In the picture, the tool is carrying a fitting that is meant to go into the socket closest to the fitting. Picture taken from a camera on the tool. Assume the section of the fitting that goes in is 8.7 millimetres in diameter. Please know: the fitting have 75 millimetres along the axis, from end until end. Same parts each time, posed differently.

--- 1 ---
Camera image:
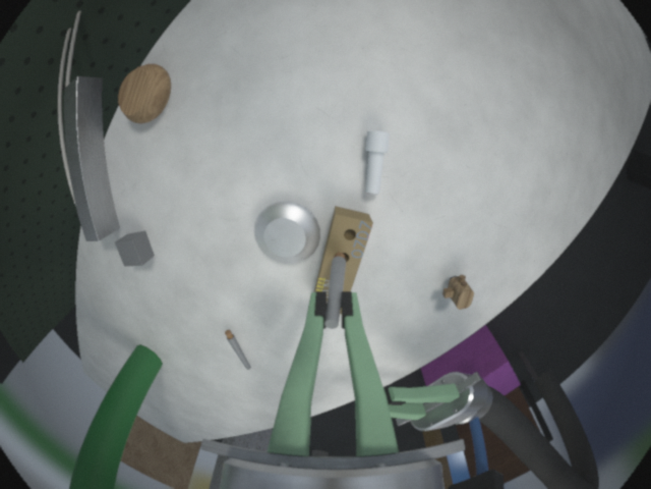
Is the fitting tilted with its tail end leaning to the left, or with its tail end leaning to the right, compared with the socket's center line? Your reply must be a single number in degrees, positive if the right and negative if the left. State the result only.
-5

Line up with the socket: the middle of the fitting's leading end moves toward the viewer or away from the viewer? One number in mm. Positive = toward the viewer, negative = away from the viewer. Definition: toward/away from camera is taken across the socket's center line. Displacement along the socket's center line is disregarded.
-1.8

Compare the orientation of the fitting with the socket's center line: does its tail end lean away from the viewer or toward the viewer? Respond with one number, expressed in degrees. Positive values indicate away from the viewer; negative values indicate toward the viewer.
3

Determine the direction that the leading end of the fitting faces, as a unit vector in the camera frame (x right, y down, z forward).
[0.11, -0.47, 0.88]

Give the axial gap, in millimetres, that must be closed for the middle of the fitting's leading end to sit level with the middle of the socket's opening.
0.5 mm

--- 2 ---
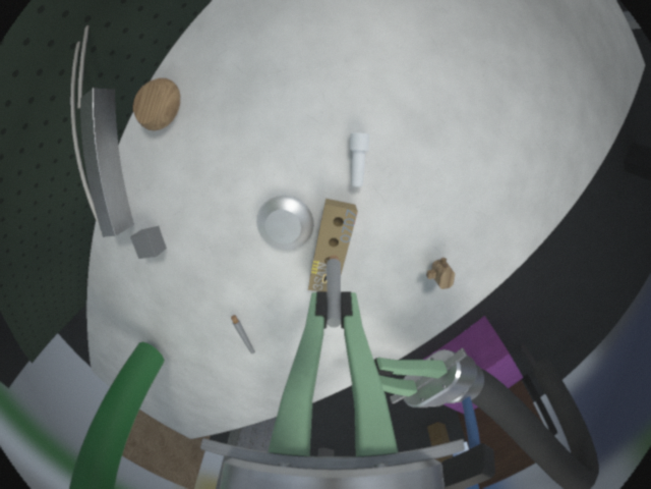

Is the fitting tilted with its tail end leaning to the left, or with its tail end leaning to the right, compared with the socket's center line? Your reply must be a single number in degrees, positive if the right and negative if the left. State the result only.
0

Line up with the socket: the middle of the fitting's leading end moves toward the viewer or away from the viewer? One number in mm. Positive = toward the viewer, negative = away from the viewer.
0.0

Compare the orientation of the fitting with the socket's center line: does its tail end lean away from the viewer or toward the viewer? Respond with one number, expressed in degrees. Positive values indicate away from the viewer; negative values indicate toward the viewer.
0

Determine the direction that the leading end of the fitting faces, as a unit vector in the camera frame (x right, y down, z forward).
[0.03, -0.42, 0.91]

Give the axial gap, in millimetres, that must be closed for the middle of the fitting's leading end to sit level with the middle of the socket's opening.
34.1 mm

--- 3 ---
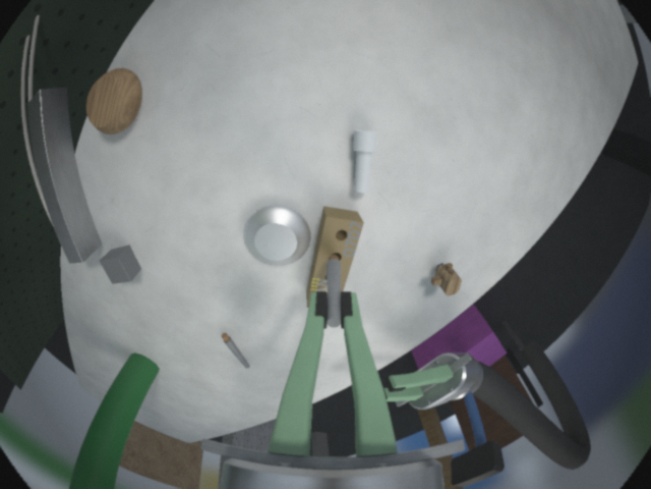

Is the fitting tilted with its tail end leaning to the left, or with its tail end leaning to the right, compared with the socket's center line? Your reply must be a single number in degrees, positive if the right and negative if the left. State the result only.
-6

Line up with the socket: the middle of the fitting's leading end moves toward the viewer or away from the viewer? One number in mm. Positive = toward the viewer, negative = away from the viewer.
-0.6

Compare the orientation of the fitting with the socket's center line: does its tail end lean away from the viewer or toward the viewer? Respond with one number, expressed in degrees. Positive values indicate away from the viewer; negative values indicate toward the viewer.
-6

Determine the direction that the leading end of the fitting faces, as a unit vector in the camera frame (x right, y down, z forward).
[0.03, -0.42, 0.91]

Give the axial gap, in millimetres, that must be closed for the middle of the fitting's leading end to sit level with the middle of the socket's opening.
3.0 mm

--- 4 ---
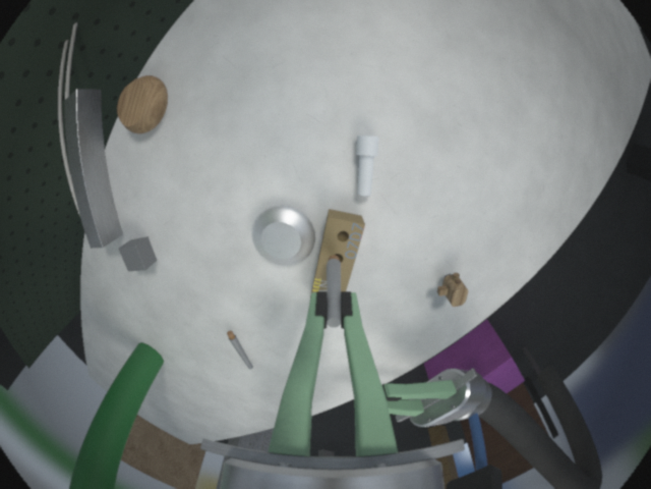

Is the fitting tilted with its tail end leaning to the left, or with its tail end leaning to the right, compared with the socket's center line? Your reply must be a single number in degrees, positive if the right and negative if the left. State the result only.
0

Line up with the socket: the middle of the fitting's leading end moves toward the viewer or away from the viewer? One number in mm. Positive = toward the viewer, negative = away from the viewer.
-2.9

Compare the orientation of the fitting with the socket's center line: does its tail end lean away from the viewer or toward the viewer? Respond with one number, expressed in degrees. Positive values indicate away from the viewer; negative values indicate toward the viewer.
0

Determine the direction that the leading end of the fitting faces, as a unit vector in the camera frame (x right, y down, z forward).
[0.03, -0.42, 0.91]

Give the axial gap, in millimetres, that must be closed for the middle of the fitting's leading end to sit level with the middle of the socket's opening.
6.3 mm

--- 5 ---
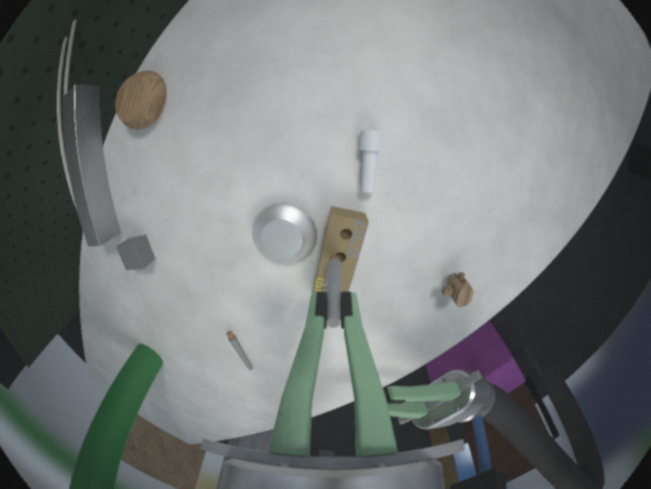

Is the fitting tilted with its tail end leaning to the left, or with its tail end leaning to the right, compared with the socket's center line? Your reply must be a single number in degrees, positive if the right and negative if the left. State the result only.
0

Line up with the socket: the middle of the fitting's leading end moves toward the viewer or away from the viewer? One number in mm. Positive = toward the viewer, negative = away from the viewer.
1.0

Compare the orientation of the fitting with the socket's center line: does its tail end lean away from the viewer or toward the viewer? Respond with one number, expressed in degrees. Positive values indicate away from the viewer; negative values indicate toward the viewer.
0

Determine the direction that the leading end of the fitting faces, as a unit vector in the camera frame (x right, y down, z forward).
[0.04, -0.43, 0.90]

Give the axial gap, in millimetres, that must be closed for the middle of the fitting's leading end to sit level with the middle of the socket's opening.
1.1 mm

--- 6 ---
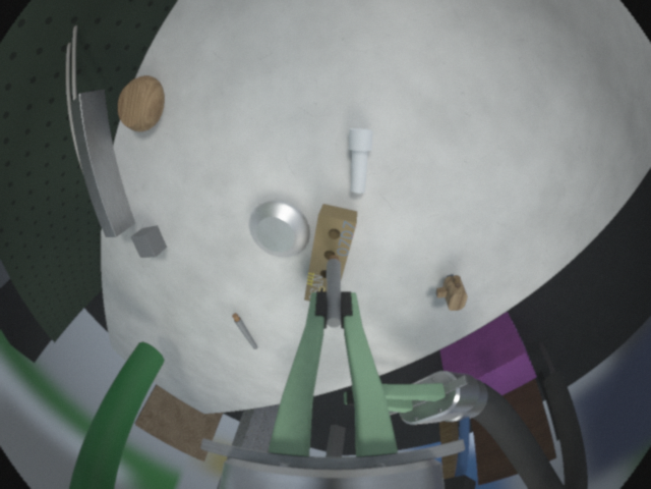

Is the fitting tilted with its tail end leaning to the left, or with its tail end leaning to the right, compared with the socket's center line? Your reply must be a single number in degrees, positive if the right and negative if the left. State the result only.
6

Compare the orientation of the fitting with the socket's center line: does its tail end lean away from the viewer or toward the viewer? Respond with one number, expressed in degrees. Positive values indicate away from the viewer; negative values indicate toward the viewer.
-8

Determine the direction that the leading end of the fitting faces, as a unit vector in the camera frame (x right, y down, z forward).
[0.03, -0.42, 0.91]

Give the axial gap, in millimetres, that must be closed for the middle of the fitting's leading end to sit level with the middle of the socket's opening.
5.6 mm

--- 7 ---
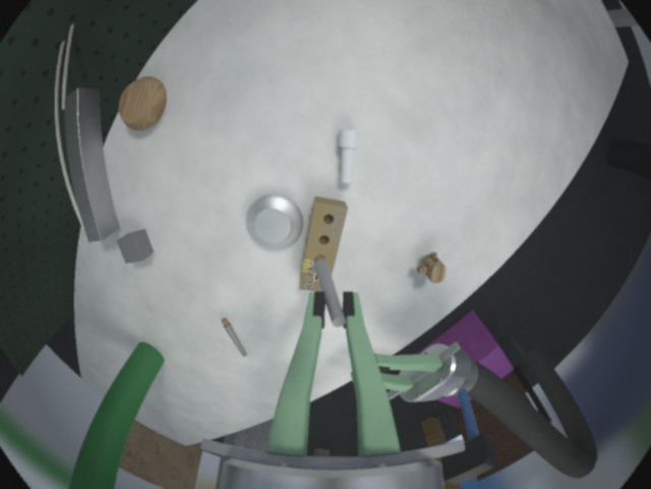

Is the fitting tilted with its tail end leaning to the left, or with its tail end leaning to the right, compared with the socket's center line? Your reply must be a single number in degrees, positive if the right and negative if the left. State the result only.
7

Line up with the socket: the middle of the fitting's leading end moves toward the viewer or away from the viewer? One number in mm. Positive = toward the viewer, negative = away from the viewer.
2.5

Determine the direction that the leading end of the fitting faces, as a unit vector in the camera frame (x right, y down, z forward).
[-0.17, -0.42, 0.89]

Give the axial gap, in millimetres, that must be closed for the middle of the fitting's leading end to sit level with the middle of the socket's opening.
34.2 mm

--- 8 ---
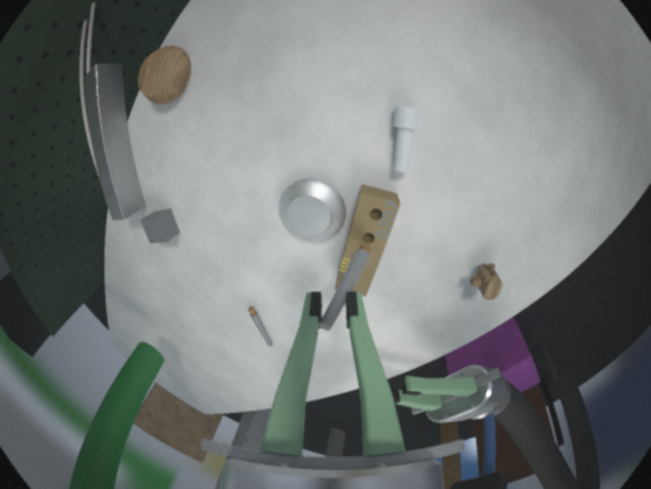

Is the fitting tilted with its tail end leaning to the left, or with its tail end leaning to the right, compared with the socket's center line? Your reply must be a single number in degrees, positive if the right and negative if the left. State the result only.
-17

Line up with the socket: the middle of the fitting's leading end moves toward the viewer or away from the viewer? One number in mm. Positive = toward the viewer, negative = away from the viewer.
4.7

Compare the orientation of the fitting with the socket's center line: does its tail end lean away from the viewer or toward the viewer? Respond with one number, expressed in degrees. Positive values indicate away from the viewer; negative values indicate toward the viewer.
11

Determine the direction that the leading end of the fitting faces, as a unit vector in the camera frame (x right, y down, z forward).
[0.43, -0.62, 0.66]

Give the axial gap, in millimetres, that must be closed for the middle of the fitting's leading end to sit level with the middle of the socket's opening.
6.6 mm
